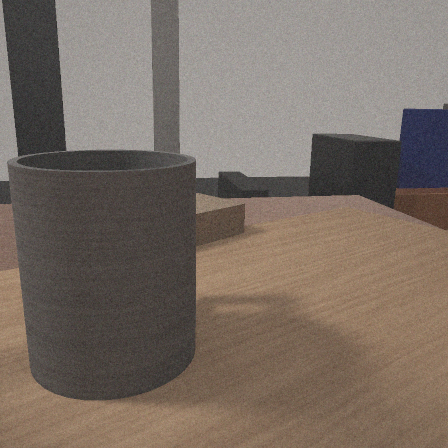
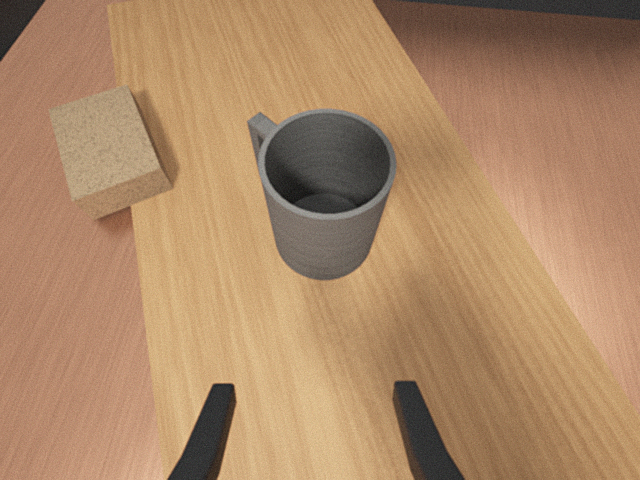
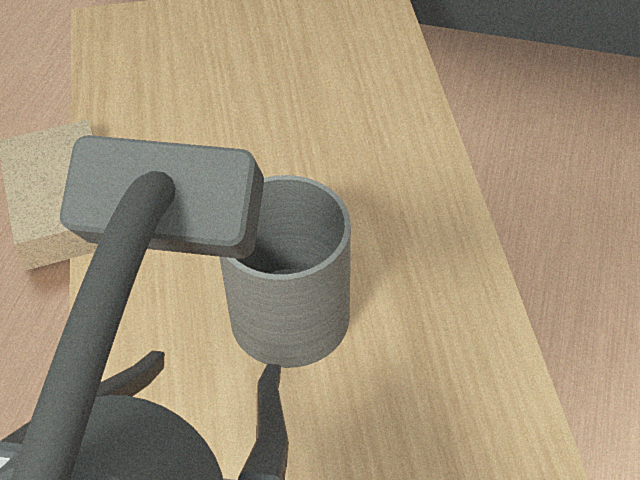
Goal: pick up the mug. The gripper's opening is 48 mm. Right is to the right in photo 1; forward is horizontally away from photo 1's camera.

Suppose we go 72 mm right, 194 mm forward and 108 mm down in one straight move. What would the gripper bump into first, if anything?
Nothing
